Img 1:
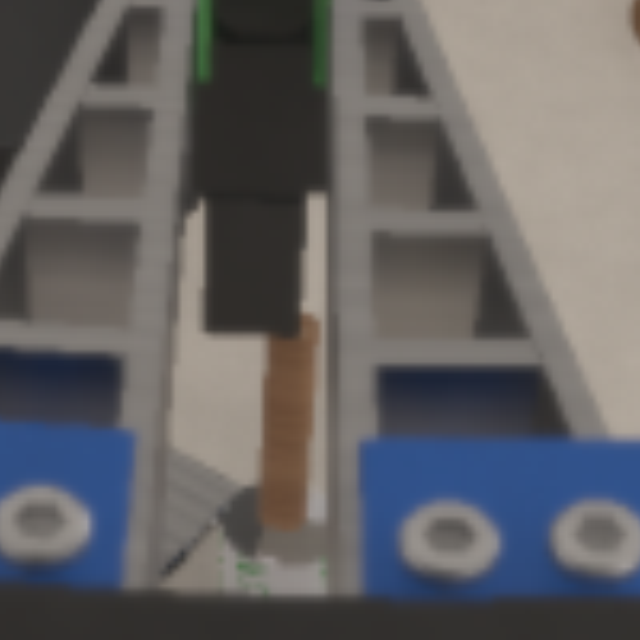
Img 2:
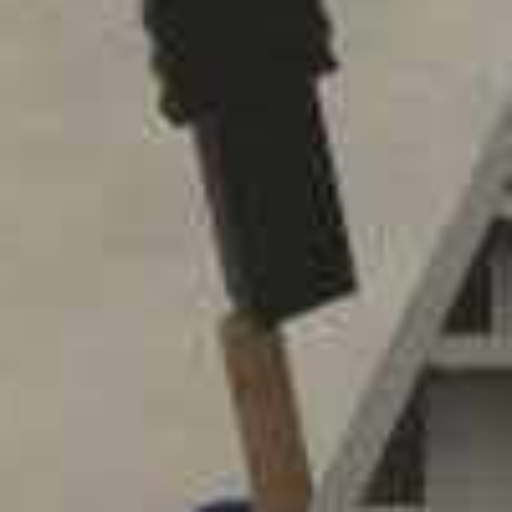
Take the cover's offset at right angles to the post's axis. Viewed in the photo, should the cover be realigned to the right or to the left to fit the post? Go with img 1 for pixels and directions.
Right
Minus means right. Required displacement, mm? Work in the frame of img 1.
-4.0 mm
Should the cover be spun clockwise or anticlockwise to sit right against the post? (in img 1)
clockwise
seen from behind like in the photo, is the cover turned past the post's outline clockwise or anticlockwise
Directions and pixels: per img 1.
anticlockwise
